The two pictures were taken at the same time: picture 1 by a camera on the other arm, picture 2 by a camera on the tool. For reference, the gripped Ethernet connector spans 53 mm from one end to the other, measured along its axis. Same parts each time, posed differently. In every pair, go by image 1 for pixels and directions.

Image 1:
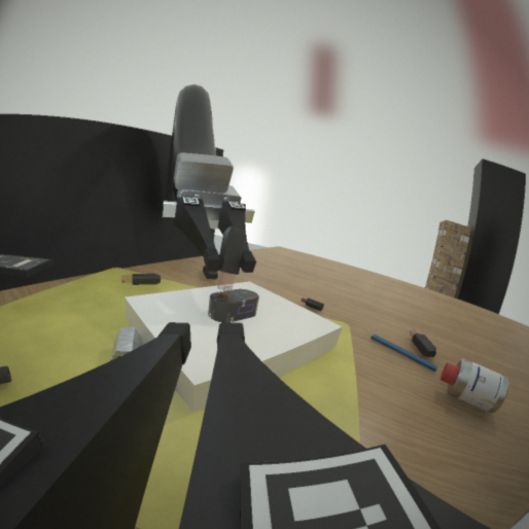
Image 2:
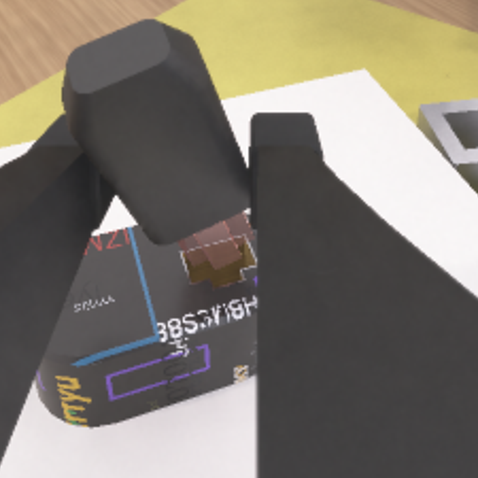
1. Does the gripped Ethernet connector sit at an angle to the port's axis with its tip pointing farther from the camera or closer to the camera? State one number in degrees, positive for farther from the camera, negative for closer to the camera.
-22
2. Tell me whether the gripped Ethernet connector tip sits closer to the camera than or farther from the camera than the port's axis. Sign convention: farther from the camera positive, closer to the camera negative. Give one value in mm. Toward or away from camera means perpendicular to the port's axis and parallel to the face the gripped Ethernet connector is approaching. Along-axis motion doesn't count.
0
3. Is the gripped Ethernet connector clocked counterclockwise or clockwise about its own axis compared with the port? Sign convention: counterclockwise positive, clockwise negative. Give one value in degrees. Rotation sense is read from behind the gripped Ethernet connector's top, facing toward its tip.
0
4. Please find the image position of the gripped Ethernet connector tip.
(224, 290)

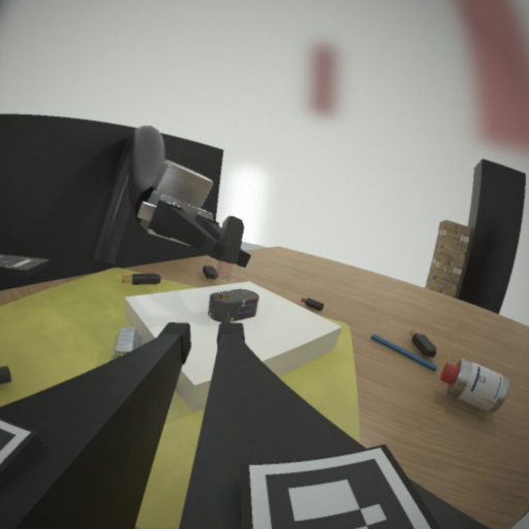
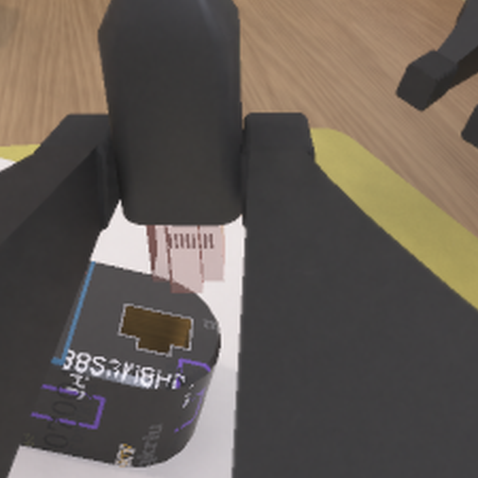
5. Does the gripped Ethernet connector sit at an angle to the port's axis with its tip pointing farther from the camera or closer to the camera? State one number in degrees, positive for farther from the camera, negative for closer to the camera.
-20
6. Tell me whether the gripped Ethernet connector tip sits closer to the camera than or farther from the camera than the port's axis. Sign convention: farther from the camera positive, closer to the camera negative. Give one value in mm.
0
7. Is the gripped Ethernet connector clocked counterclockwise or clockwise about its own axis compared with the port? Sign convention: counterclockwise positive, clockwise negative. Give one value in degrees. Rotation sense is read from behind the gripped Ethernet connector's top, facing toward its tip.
0
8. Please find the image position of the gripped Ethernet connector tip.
(222, 279)
